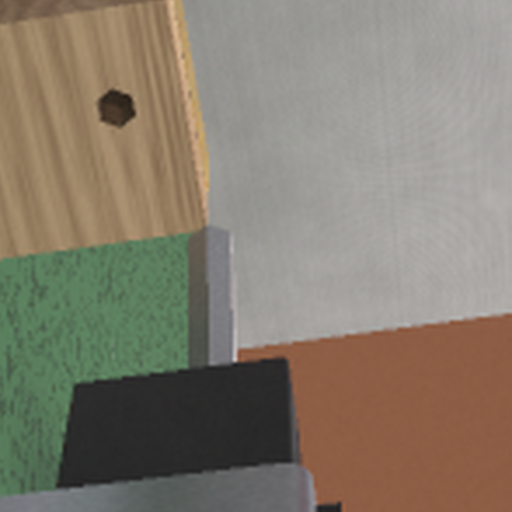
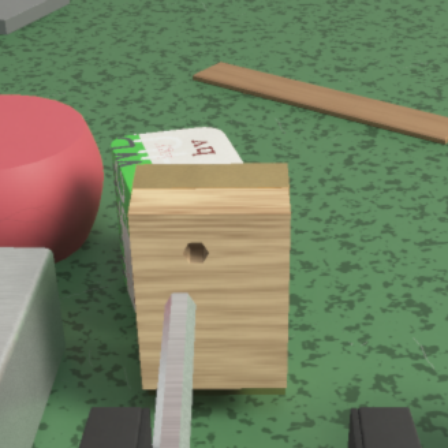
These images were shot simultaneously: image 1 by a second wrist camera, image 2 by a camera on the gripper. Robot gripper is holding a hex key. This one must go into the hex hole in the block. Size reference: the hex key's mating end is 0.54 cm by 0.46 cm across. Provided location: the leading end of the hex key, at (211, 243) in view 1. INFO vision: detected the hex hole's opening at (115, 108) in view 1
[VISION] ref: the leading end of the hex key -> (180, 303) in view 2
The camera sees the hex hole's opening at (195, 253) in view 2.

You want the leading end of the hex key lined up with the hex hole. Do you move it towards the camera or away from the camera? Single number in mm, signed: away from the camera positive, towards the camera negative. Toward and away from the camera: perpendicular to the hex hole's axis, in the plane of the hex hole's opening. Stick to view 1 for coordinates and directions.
4
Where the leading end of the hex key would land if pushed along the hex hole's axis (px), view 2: (189, 196)
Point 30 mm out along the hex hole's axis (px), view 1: (103, 215)
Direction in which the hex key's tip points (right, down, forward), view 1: [-0.01, -0.63, 0.78]
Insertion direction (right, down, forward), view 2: [-0.01, -0.61, 0.79]
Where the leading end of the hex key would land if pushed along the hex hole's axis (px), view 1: (211, 89)

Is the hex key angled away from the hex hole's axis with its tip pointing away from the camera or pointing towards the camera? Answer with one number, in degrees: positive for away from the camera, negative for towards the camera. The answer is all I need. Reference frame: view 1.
-1
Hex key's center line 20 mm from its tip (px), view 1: (212, 342)
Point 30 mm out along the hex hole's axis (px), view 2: (190, 330)
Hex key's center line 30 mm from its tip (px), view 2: (173, 409)
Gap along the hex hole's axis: 42 mm
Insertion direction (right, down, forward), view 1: [0.00, -0.62, 0.78]

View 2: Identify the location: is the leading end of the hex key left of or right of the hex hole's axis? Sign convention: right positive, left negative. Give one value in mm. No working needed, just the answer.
-2

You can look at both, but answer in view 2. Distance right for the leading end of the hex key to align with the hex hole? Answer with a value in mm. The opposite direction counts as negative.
2
